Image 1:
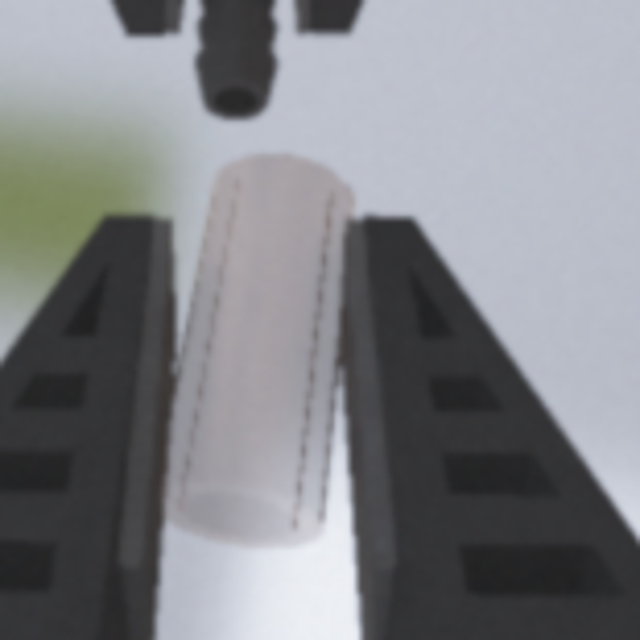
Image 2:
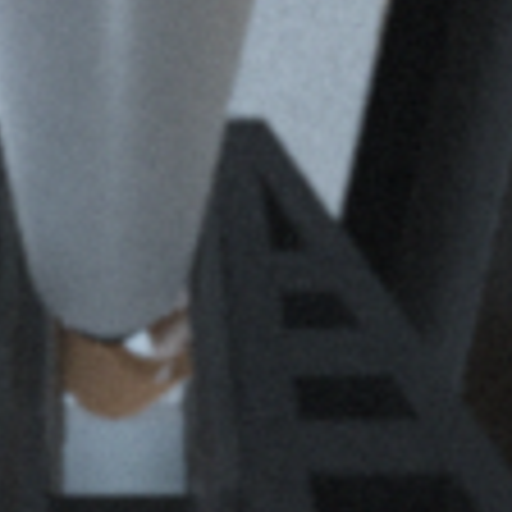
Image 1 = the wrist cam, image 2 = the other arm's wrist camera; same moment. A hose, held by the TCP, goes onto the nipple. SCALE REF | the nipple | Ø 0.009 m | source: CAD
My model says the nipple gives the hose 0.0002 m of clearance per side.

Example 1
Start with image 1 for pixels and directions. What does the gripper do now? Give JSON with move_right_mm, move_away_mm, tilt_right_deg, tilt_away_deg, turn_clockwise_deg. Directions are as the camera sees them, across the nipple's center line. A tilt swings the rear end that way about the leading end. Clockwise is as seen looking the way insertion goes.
{"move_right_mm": -4.9, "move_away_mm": -1.4, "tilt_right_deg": 8, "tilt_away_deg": 0, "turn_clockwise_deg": 0}
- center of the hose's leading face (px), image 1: x=284, y=192
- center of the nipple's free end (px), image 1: x=235, y=100
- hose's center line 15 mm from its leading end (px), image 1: x=262, y=340
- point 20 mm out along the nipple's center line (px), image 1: x=231, y=281
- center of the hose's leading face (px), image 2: x=156, y=307
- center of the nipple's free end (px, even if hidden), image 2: x=108, y=302
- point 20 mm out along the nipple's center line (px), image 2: x=108, y=340
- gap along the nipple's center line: 10 mm
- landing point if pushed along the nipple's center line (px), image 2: x=160, y=286
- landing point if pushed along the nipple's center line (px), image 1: x=282, y=109
